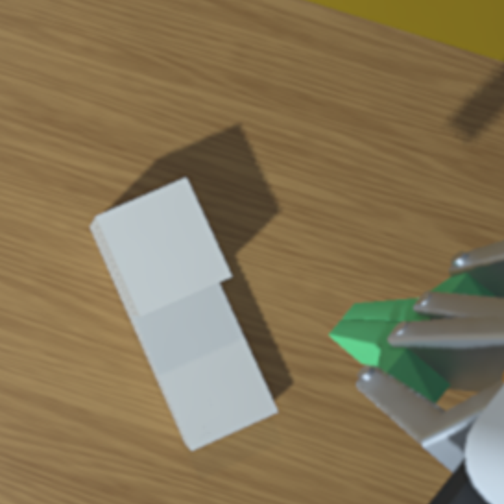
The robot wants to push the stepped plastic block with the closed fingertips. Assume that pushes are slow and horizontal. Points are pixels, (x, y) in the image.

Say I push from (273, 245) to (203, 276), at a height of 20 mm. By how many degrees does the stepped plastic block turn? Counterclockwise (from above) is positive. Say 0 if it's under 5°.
0
